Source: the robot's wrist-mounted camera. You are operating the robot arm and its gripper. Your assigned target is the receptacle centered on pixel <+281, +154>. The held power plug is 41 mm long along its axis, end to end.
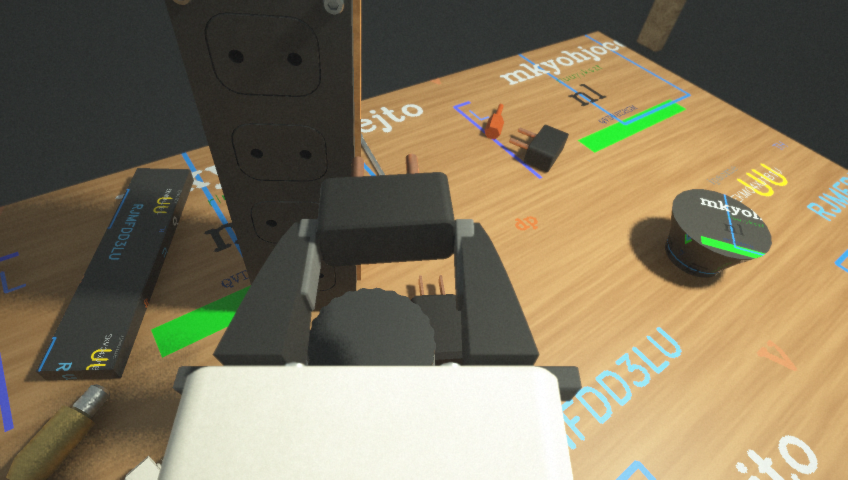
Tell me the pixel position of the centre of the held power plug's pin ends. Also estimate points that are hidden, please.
(384, 159)
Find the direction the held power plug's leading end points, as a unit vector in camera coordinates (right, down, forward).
[-0.08, -0.75, 0.65]
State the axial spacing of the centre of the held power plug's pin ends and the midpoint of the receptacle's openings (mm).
21.7
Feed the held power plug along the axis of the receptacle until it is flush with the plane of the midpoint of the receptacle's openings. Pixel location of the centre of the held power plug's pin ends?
(383, 123)
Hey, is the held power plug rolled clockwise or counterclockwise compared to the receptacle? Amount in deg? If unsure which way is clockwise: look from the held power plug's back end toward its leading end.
6.1° counterclockwise
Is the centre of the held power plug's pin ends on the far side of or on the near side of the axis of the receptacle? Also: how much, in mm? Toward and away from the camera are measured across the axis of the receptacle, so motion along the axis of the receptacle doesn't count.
20.5 mm to the near side
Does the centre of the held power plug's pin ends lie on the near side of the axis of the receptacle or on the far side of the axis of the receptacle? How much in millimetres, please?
20.5 mm to the near side
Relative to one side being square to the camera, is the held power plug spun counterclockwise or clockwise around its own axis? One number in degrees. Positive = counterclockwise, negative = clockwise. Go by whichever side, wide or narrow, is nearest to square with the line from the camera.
2.4
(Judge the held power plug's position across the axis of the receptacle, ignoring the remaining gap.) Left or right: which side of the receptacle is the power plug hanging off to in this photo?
right
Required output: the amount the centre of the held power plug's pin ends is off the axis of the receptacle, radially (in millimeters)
43.5
